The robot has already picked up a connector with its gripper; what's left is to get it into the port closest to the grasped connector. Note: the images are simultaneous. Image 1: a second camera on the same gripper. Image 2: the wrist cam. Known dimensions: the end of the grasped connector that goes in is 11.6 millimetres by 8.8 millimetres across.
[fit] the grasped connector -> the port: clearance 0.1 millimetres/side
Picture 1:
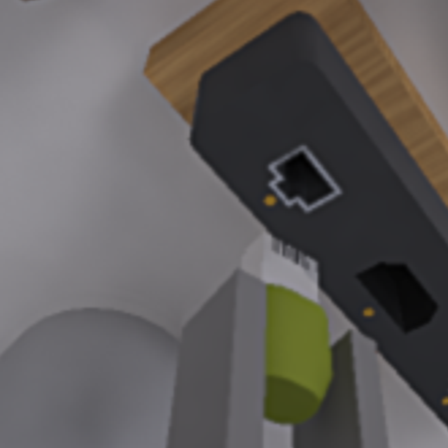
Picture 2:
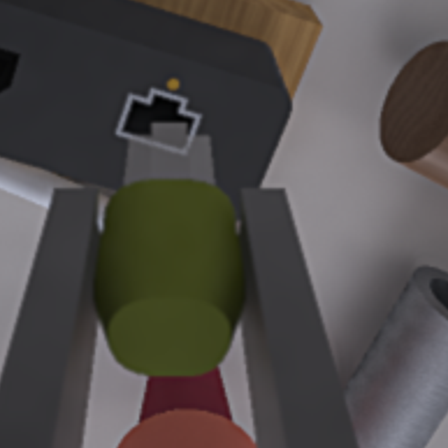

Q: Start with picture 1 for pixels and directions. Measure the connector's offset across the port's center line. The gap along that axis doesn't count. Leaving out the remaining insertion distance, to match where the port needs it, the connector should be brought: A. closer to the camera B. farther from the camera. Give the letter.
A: A
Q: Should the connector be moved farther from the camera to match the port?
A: No
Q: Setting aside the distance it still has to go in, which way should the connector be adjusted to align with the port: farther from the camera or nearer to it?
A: Nearer
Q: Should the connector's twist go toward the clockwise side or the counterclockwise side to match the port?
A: clockwise
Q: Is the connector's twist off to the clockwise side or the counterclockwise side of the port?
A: counterclockwise
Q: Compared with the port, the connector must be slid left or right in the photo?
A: Right
